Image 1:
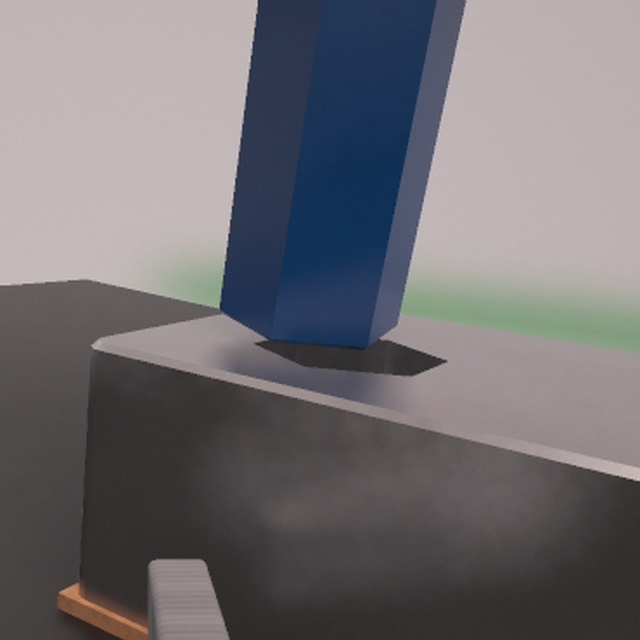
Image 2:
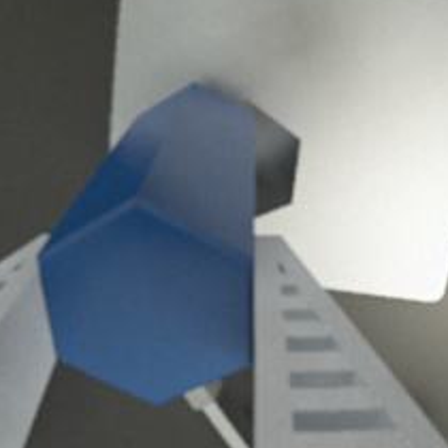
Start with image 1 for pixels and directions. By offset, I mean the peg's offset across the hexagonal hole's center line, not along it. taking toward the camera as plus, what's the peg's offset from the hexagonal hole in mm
-9.3 mm

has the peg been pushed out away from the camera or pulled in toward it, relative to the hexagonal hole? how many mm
pushed out away from the camera, 9.3 mm

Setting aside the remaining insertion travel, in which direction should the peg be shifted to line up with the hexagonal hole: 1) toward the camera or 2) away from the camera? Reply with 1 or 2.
1

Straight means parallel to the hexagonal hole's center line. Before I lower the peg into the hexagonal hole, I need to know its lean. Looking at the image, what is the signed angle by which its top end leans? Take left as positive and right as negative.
-2.7°

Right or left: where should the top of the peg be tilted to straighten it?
left

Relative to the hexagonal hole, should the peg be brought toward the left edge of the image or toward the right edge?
It should be brought toward the right edge.

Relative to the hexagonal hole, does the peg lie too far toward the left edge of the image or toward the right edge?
It lies too far toward the left edge.

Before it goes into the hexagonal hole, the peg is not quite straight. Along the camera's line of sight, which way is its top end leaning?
Toward the camera

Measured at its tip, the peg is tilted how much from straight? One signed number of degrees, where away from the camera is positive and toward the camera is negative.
+7.0°
